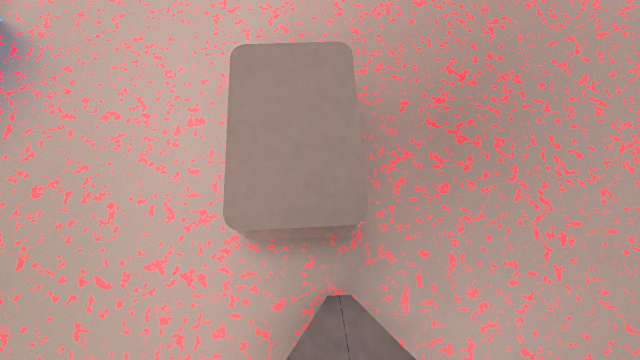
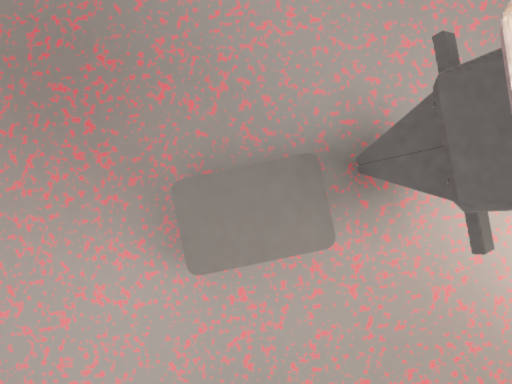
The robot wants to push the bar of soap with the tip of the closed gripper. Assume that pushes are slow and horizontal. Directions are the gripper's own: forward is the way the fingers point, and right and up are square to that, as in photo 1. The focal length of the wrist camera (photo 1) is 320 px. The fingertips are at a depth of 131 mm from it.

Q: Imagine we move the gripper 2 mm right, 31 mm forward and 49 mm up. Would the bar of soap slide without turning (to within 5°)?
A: No

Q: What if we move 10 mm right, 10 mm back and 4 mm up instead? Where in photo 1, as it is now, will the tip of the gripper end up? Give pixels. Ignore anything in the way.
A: [368, 312]

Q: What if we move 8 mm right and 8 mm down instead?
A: [357, 322]
